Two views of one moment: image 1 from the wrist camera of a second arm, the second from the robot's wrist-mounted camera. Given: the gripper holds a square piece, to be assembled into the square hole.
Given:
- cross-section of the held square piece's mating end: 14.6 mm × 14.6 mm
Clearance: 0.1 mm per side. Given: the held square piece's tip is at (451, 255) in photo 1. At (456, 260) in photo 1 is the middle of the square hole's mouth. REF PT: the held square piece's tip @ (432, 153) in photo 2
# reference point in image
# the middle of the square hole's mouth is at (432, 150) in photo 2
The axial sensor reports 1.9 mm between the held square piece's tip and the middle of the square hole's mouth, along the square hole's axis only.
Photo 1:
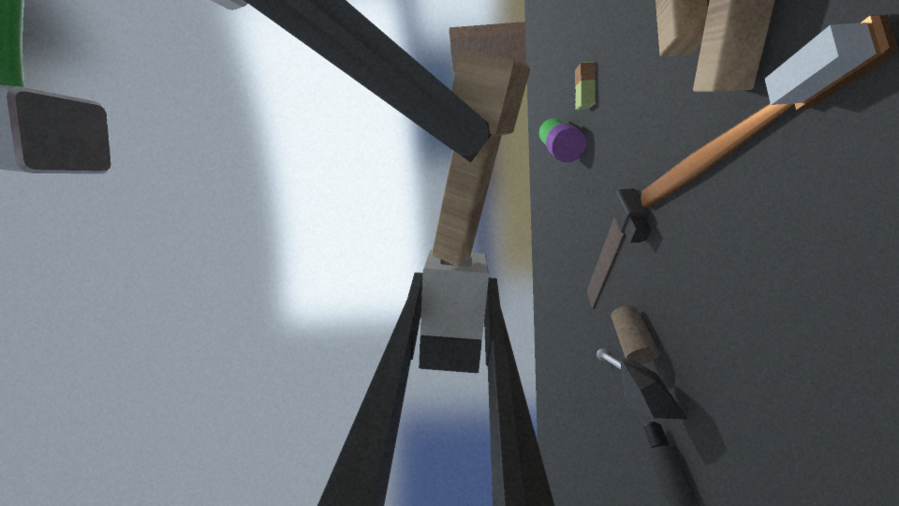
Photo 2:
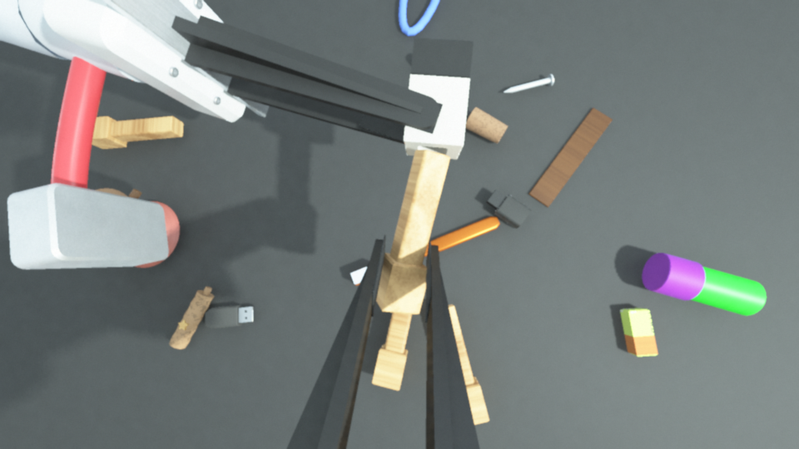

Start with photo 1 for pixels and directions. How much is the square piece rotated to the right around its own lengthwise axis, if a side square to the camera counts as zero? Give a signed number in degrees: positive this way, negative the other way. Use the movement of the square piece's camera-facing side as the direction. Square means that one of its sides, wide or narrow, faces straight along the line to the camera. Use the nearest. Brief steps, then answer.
Across its leading end, its midline runs from (438, 250) to (464, 261)
Square to the camera, that would run from (436, 252) to (465, 259)
So it's rolled about 22° to the left
=> -22

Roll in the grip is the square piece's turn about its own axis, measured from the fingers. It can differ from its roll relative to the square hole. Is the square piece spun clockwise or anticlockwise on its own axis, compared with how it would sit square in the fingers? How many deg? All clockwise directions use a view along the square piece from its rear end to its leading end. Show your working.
Across its leading end, its midline runs from (438, 250) to (464, 261)
Square in the fingers, that would run from (436, 252) to (465, 259)
So it's rolled about 21° clockwise
=> Clockwise, 21 deg

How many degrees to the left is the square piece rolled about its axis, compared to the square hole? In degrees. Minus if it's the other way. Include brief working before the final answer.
Across its leading end, its midline runs from (438, 250) to (464, 261)
Matched to the square hole, that would run from (436, 252) to (465, 258)
So it's rolled about 24° to the left
=> 24

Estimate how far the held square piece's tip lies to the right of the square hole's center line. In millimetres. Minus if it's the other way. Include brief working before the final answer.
Leading end at (451, 255), square hole at (456, 260)
Gap along the axis ≈ 1.9 mm
Pushed straight in, it lands at (450, 259)
Its miss has a component of 5.9 px to the left
Scale that way ≈ 2.18 px/mm
Offset = 5.9 / 2.18 = 2.7 mm
=> -2.7

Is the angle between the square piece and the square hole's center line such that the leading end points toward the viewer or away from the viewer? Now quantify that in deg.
Away, 9 deg

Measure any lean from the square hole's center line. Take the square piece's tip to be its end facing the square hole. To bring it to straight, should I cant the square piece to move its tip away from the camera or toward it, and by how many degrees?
Tip toward the camera, 9°

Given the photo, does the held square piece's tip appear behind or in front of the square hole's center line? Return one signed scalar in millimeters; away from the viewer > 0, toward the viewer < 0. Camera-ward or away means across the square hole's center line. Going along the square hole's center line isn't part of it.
0.2

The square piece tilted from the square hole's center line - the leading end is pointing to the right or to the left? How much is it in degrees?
Left, 8 deg

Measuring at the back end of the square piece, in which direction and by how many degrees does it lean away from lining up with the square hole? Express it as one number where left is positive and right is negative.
-8°
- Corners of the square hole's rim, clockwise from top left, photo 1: (441, 254), (472, 256), (473, 267), (439, 264)
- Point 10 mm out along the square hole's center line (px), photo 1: (458, 239)
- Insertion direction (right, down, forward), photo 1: [-0.06, 0.95, 0.30]
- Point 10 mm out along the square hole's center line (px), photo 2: (430, 170)
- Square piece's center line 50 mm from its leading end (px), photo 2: (408, 247)
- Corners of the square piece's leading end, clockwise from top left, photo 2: (415, 149), (425, 149), (450, 156), (438, 156)
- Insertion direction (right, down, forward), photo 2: [0.10, -0.99, 0.03]
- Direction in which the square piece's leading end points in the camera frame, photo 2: [0.24, -0.96, -0.13]
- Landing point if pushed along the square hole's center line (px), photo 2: (433, 149)
